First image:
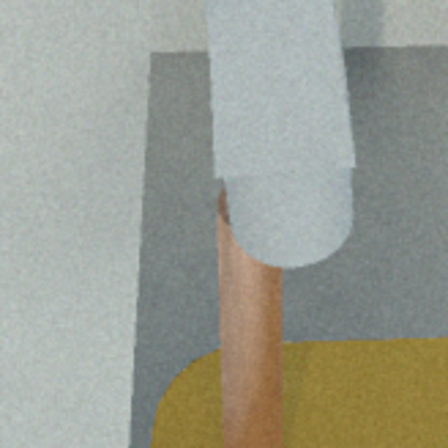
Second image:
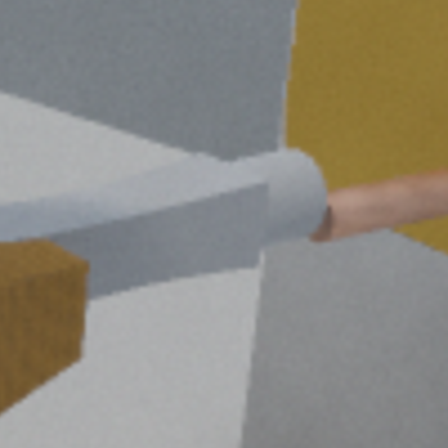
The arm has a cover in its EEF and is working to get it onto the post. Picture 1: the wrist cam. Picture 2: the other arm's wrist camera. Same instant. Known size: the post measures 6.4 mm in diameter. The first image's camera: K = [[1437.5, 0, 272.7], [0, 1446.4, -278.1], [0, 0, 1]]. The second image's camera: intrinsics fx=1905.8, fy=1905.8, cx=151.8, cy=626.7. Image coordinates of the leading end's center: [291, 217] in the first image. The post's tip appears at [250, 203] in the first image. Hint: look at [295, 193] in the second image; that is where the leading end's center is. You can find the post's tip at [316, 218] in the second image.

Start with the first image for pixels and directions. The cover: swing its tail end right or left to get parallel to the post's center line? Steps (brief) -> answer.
Leading end at [291, 217]
20 mm back along its center line: [276, 60]
If it were straight, that would be at [293, 60]
The difference has a component of 16.7 px left
At about 11.45 px/mm, that's 16.7 / 11.45 = 1.5 mm
Its tail end leans asin(1.5 / 20) = 4° that way, so its leading end points right
Final answer: right
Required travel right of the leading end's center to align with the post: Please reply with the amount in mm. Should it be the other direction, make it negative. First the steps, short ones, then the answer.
Leading end at [291, 217], post at [250, 203]
Gap along the axis ≈ 0.6 mm
Pushed straight on, it lands at [291, 221]
Its miss has a component of 41.6 px right
Scale that way ≈ 10.49 px/mm
Offset = 41.6 / 10.49 = 4.0 mm
Final answer: -4.0
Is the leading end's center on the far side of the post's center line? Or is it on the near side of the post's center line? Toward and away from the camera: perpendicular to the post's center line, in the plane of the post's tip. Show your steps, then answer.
The first image: leading end at [291, 217], post at [250, 203]
The second image: leading end at [295, 193], post at [316, 218]
Let g be the gap along the axis, d the offset away from the first image's camera, and s the offset to the right in the first image
s ≈ 4.0 mm
In the first image it looks -1.3 mm out along the axis: 0.65 g + 0.76 d - 0.02 s = -1.3
In the second image it looks -3.7 mm across the axis (down is positive): 0.88 d - 0.47 s = -3.7
Solving: g = 0.5 mm, d = -2.1 mm
Final answer: near side
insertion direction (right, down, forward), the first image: [0.00, 0.86, 0.51]
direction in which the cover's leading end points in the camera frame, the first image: [0.07, 0.86, 0.51]
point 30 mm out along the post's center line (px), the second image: [139, 255]
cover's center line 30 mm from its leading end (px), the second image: [129, 233]
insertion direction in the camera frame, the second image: [0.77, -0.27, 0.58]
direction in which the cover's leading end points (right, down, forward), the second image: [0.72, -0.30, 0.62]
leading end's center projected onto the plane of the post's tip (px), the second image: [298, 193]
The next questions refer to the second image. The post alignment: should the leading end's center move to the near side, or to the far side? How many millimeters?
near side, 2.6 mm
